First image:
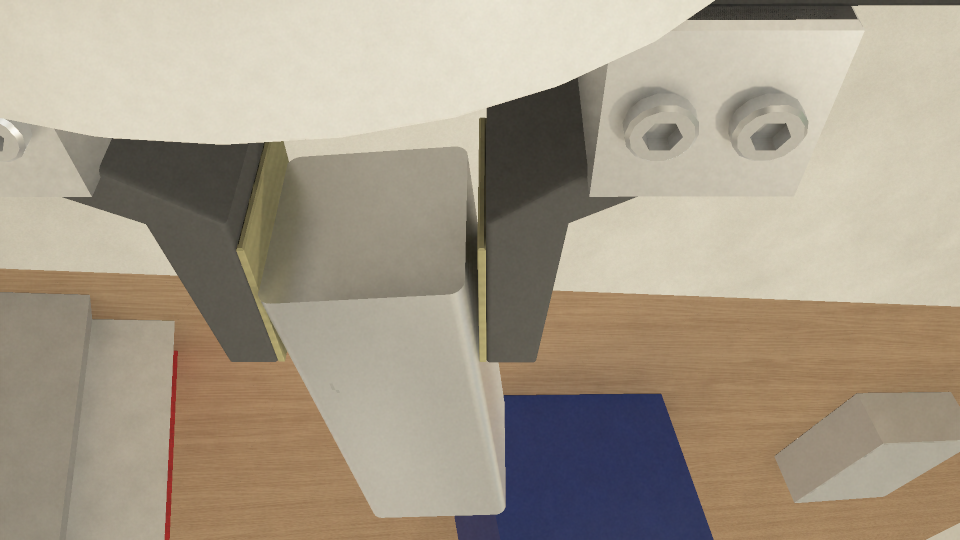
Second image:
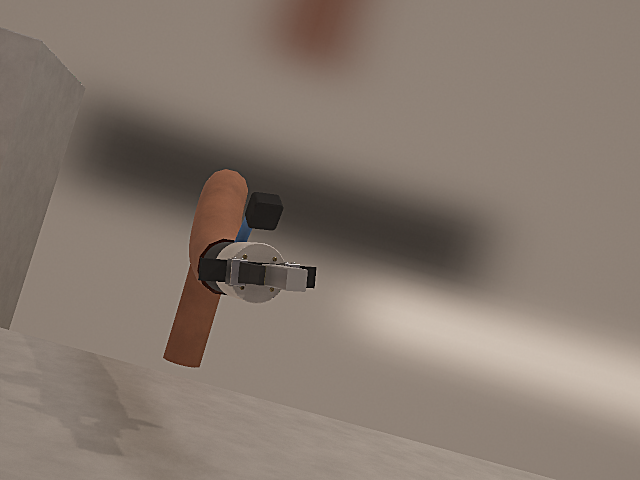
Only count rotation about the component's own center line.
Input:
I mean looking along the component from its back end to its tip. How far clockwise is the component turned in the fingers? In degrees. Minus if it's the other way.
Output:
0.0

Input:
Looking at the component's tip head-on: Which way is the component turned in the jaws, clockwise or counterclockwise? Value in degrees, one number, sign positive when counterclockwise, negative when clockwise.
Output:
0.0

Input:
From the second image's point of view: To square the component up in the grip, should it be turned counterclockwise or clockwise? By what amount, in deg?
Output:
0.0°

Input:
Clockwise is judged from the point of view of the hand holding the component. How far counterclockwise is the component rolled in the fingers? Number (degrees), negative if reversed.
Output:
0.0
